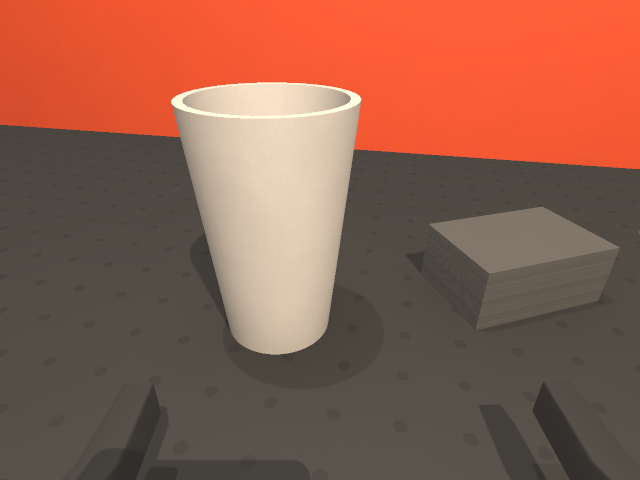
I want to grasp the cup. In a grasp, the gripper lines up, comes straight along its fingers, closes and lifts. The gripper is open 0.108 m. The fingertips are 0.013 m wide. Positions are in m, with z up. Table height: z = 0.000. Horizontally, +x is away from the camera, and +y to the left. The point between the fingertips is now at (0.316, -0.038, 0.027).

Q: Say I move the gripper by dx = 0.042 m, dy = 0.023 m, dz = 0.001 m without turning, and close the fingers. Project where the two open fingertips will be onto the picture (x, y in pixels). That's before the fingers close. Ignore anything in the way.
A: (132, 303) and (424, 302)

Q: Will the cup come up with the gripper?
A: No

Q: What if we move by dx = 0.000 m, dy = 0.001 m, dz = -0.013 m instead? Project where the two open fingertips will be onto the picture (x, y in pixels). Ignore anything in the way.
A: (161, 430) and (521, 427)

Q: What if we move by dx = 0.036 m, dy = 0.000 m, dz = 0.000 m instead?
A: (191, 316) and (492, 316)

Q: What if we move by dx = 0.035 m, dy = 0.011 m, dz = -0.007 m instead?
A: (164, 333) and (459, 332)

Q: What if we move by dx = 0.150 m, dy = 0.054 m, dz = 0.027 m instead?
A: (143, 148) and (334, 148)

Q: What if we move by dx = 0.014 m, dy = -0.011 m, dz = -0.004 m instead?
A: (210, 372) and (549, 371)

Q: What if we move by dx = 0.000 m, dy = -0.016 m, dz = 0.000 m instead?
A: (213, 399) and (592, 397)

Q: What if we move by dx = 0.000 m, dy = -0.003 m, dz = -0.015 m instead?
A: (176, 433) and (534, 430)
